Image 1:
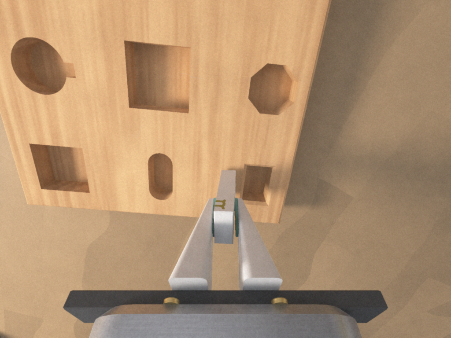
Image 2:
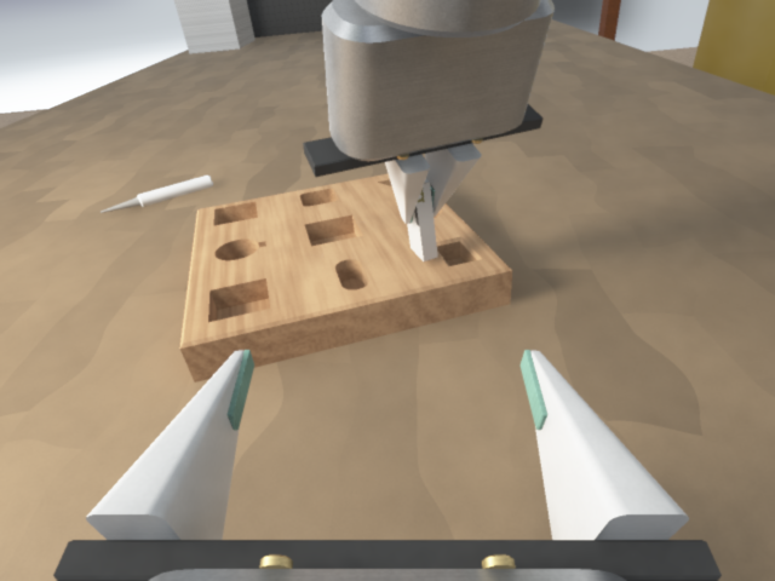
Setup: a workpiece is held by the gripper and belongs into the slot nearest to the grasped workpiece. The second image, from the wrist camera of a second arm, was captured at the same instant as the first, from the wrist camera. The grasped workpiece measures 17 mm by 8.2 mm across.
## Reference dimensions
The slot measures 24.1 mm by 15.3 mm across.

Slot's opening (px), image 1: [257, 185]
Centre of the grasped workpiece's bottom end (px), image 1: [228, 183]
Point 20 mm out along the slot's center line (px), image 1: [261, 203]
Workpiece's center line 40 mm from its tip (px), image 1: [224, 224]
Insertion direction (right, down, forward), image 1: [0.00, -0.41, 0.91]
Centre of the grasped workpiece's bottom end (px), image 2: [424, 253]
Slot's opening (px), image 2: [455, 250]
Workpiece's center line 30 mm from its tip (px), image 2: [417, 201]
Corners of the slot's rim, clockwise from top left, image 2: [434, 244], [459, 238], [477, 258], [450, 264]
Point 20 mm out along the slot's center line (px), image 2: [455, 217]
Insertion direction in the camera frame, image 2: [0.09, 0.83, 0.56]
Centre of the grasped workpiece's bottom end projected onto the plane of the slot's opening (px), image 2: [424, 256]
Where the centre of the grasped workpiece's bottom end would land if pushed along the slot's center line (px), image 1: [228, 181]
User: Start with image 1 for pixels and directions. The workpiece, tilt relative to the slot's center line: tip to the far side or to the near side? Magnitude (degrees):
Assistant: Far side, 1°
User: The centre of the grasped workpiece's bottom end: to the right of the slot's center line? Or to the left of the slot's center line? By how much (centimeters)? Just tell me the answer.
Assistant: Left, 1.7 cm
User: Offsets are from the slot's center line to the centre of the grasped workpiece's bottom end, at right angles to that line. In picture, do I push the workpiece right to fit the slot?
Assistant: Yes
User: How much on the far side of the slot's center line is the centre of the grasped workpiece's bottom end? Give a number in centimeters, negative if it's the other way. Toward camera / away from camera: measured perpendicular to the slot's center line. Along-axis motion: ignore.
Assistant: -0.6
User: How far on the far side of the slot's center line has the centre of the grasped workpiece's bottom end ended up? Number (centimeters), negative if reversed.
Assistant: -0.6
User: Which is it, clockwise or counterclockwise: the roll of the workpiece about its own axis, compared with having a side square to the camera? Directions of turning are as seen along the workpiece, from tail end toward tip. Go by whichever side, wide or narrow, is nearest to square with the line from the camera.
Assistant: Counterclockwise
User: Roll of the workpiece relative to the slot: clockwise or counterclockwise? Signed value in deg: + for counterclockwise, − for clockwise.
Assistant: 5
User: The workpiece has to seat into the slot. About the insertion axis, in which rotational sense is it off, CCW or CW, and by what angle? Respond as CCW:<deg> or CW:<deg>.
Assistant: CCW:5
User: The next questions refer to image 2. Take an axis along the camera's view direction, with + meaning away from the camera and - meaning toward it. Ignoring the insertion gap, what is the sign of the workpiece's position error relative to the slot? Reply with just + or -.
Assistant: -
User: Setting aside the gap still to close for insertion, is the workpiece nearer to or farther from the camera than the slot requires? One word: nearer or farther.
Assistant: nearer
